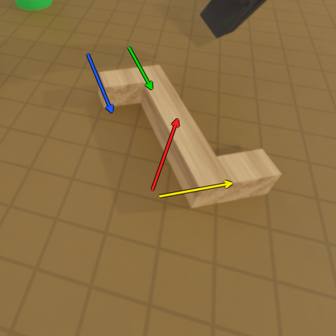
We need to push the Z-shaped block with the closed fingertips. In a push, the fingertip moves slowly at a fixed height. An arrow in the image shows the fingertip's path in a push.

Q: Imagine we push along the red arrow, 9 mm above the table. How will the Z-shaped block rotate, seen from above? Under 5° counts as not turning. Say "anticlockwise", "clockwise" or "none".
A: anticlockwise
